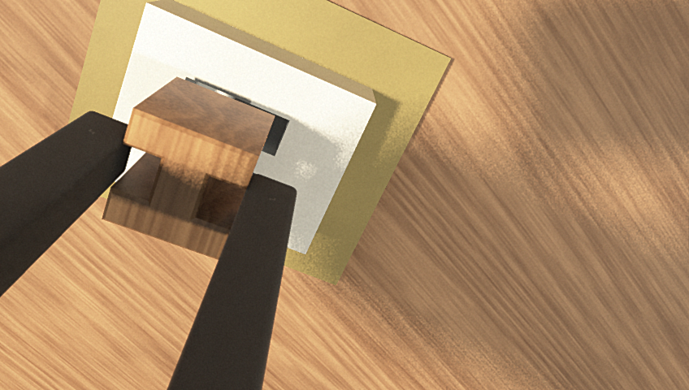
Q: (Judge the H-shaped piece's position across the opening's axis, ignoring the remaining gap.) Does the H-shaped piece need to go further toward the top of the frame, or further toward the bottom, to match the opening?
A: Further toward the bottom
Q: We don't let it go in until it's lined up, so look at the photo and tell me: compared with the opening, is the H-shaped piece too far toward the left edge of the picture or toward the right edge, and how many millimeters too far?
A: Toward the left edge, 1 mm
